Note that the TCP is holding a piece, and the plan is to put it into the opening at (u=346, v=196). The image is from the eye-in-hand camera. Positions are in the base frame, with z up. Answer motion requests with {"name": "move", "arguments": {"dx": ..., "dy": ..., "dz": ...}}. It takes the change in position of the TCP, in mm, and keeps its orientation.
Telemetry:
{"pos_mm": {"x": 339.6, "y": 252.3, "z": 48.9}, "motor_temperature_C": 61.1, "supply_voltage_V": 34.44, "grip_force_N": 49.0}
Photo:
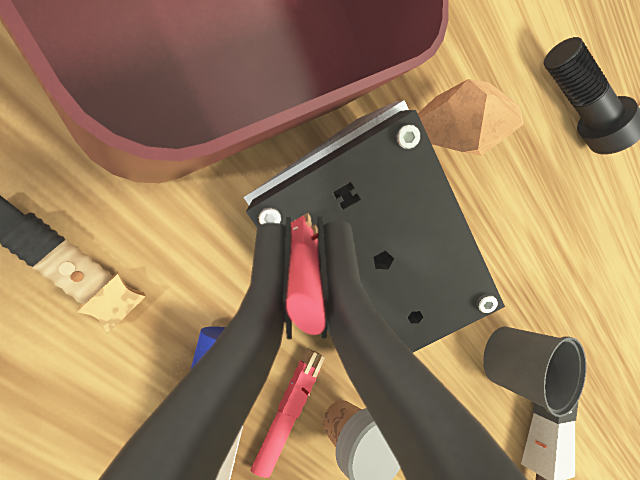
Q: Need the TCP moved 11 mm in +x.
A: {"name": "move", "arguments": {"dx": 11.0, "dy": 0.0, "dz": 0.0}}
